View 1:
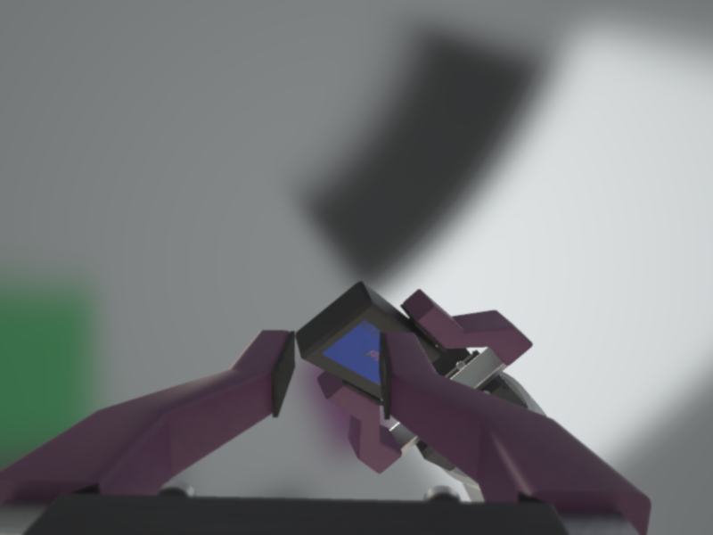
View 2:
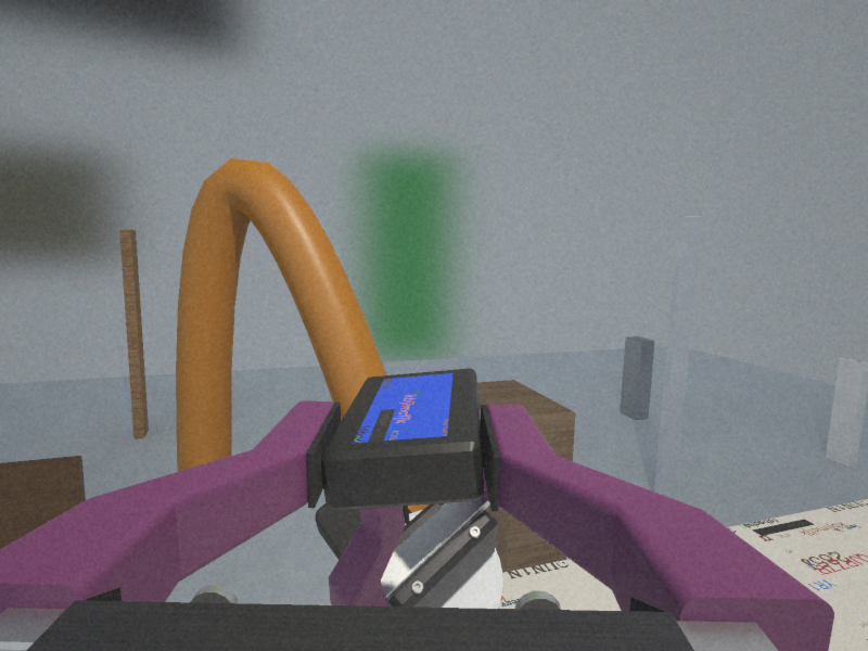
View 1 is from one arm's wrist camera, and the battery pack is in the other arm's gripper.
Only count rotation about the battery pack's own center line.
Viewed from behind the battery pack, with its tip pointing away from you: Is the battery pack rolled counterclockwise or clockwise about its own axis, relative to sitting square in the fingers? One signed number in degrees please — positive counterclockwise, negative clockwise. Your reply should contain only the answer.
7.3
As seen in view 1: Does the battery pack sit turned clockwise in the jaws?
yes
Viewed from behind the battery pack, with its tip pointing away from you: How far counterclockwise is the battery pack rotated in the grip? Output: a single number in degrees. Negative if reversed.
7.3
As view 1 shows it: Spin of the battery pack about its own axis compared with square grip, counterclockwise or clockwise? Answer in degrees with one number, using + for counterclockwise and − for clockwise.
-7.3
